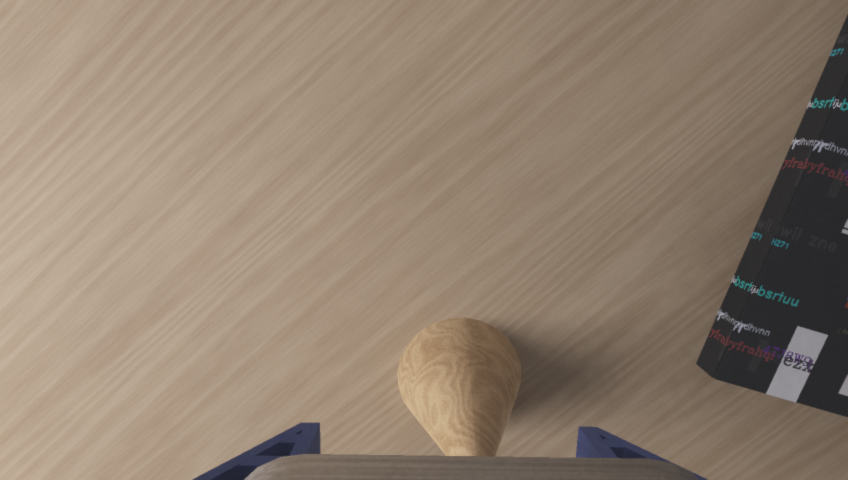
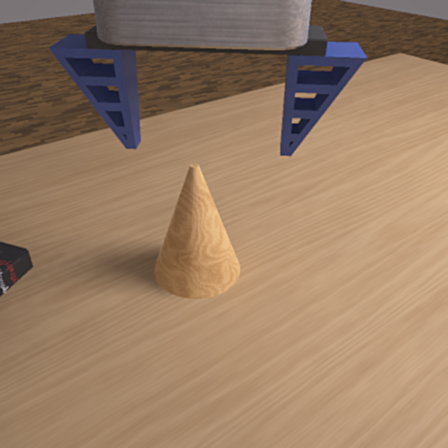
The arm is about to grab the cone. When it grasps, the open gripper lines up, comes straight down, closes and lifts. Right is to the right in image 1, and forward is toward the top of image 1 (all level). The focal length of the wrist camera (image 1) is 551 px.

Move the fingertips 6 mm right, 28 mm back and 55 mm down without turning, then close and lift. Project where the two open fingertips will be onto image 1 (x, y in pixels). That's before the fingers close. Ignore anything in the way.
(366, 423) and (544, 426)

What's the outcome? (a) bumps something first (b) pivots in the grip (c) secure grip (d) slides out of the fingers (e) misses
c
